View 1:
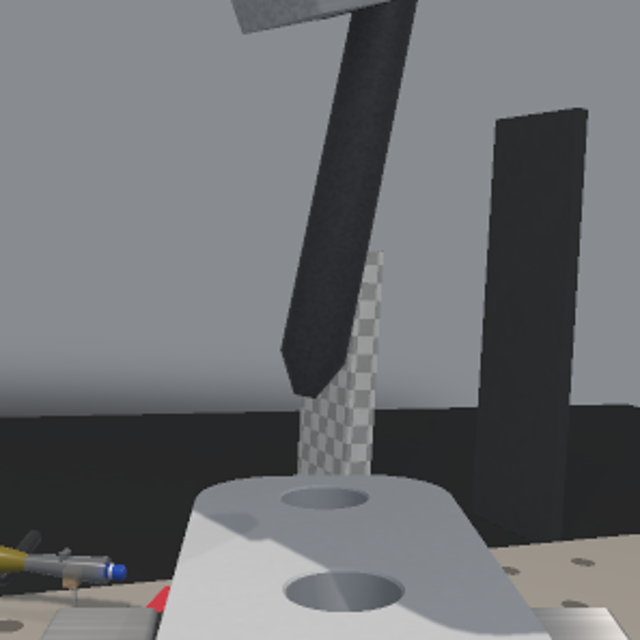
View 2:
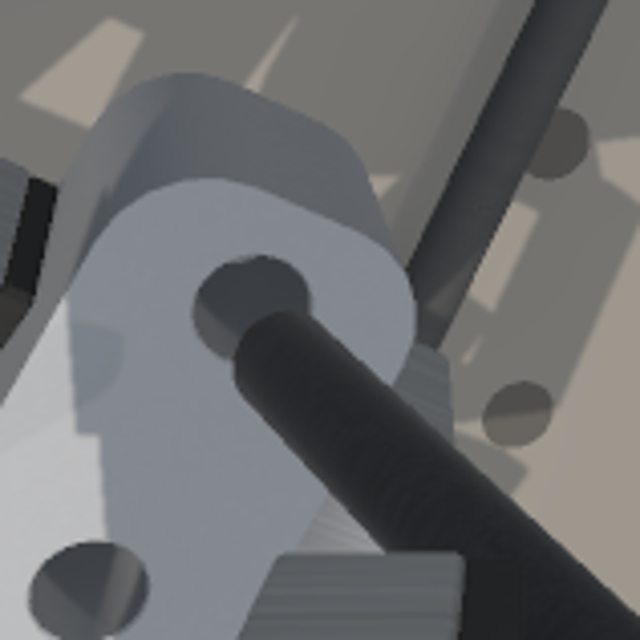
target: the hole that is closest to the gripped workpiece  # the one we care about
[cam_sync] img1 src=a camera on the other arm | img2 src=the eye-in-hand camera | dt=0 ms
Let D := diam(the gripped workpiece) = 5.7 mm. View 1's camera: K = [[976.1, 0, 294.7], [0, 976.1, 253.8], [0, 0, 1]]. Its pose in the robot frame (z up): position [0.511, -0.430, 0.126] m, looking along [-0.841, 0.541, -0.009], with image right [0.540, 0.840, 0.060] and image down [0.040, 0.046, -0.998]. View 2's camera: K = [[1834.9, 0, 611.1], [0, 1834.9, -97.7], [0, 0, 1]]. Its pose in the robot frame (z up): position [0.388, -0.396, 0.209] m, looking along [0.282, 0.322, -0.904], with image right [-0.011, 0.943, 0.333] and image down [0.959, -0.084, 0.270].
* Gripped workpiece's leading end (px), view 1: (304, 396)
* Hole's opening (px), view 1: (324, 496)
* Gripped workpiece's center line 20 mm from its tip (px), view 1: (350, 174)
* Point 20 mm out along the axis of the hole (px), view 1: (322, 258)
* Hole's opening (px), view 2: (252, 310)
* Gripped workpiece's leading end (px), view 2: (258, 336)
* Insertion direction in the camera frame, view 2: [-0.27, -0.25, 0.93]
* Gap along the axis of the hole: 8.1 mm
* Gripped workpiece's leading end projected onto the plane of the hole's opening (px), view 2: (245, 275)
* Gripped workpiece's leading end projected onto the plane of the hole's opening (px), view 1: (305, 490)
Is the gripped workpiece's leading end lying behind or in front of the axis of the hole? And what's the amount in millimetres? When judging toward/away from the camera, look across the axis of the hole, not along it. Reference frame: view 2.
2.4 mm in front
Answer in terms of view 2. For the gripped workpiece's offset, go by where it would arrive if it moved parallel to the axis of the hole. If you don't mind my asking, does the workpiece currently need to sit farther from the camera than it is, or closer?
farther
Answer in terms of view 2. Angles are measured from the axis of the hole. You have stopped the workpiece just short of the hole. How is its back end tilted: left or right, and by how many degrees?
Right, 16°
